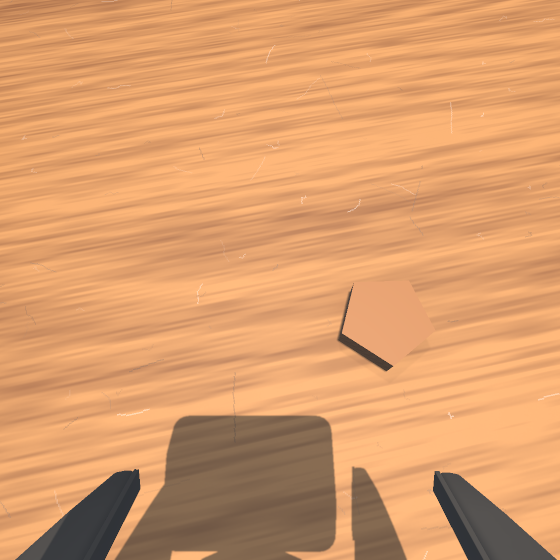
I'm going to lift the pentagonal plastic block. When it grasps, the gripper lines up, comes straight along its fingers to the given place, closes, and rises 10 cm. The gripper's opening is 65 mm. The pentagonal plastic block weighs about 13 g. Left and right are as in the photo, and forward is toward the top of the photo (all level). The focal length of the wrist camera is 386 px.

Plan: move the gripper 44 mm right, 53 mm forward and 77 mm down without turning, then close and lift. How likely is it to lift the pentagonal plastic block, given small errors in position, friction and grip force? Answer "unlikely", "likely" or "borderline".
borderline

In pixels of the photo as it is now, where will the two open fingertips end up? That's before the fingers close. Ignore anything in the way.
[309, 337] and [452, 337]

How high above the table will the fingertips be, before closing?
8 mm

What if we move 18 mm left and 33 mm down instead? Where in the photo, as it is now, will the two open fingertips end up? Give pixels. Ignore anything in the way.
[117, 470] and [333, 471]
